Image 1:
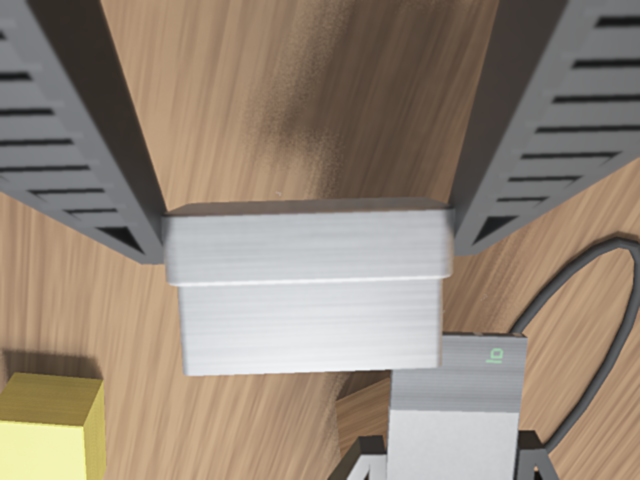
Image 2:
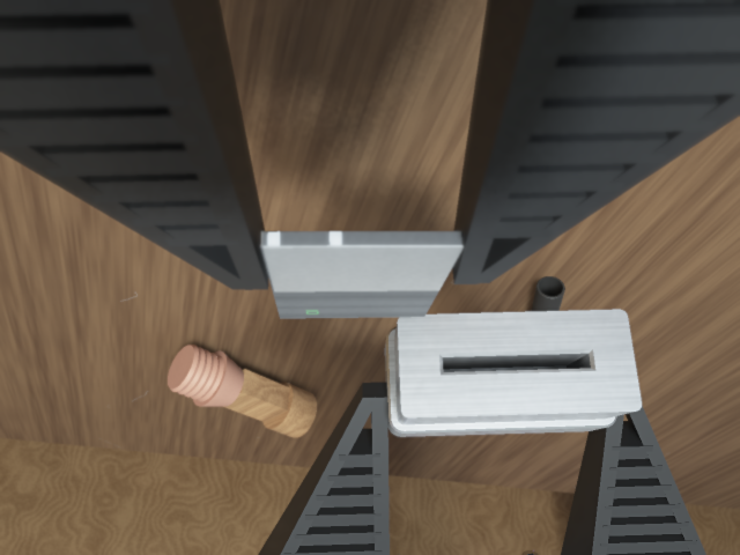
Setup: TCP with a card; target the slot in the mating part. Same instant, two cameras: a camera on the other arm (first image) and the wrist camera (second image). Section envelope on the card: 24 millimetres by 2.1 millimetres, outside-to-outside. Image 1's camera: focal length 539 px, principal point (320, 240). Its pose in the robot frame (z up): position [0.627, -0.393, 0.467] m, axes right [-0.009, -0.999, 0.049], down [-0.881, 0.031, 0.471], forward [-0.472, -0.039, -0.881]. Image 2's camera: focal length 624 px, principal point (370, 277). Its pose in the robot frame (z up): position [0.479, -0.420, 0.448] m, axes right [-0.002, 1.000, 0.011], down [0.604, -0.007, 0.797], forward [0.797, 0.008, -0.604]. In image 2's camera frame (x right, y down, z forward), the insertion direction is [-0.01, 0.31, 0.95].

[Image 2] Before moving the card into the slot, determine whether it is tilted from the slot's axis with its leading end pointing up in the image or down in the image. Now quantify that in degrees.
Down, 1.1°

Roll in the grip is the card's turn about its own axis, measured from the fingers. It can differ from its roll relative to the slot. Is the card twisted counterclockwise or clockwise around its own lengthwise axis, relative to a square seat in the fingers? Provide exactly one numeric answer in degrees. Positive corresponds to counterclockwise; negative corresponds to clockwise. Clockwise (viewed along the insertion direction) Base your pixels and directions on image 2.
0.0

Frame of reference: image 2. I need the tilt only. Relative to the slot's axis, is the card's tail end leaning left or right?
Right

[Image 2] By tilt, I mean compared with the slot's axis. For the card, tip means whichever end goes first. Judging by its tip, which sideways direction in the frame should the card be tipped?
Right

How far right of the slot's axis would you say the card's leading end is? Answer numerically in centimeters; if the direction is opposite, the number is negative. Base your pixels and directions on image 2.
-2.71

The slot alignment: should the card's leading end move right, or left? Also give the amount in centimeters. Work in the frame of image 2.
Right, 2.71 cm

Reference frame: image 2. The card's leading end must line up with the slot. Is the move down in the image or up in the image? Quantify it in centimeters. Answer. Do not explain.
Down, 0.82 cm

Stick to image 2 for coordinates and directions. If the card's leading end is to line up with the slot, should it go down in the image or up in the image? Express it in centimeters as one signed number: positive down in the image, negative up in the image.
0.82
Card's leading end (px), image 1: (460, 333)
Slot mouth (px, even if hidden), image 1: (312, 351)
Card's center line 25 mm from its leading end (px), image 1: (449, 459)
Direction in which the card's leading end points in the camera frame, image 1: [0.04, -0.98, -0.17]
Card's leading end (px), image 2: (352, 311)
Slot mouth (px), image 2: (517, 362)
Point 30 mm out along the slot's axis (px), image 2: (575, 317)
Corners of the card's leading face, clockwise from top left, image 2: (280, 306), (423, 305), (424, 317), (280, 318)
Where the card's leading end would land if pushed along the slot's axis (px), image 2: (352, 313)
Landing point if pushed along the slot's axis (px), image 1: (460, 328)

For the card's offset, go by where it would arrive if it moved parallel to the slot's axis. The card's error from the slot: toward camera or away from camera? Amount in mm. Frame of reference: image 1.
Away from camera, 12.9 mm.

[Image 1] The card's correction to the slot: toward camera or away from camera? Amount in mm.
Toward camera, 12.9 mm.
